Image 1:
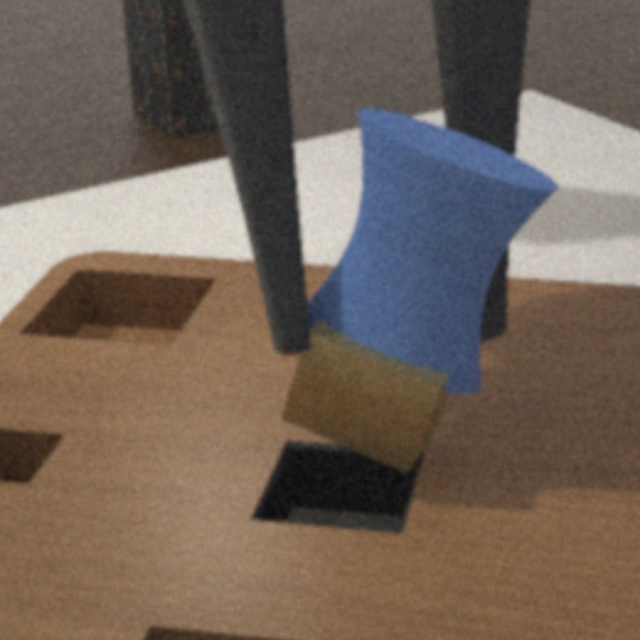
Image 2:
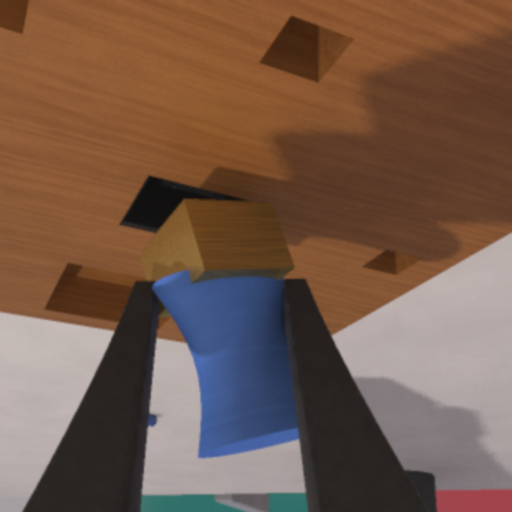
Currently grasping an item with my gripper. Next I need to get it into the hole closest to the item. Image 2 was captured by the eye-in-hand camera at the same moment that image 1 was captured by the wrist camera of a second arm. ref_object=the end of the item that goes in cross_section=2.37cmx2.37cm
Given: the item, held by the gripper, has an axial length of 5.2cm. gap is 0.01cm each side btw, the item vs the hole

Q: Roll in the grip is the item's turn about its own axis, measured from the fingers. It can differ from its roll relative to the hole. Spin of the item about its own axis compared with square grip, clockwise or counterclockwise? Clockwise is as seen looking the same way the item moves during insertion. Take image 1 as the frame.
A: clockwise
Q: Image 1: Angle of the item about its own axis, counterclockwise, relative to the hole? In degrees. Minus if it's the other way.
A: -7
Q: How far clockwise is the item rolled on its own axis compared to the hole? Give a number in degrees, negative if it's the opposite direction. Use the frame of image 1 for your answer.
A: 7
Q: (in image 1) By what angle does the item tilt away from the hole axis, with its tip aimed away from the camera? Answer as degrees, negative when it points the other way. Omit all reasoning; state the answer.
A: -1
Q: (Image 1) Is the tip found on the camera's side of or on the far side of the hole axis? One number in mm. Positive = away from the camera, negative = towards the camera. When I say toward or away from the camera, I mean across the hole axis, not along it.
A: 8.7
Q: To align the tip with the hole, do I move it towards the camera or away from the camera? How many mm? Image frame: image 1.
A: towards, 8.7 mm
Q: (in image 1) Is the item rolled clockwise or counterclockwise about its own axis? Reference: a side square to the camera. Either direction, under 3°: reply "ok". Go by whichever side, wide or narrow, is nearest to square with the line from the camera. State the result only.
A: clockwise
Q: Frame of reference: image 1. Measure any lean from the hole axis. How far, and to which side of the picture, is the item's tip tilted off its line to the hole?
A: 18° to the left
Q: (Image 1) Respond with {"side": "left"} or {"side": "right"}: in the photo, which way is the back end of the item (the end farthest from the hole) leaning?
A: {"side": "right"}
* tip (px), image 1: (364, 420)
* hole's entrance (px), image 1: (341, 484)
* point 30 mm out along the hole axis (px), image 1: (336, 329)
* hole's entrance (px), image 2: (183, 213)
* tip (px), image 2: (204, 226)
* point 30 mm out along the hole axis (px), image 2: (176, 327)
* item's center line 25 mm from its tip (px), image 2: (234, 324)
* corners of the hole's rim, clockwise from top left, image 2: (151, 177), (247, 202), (209, 243), (123, 224)
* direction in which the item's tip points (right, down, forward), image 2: [-0.27, -0.92, 0.29]
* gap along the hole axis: 7.6 mm
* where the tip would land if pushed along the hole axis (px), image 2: (205, 197)
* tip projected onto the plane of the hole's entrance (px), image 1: (365, 456)
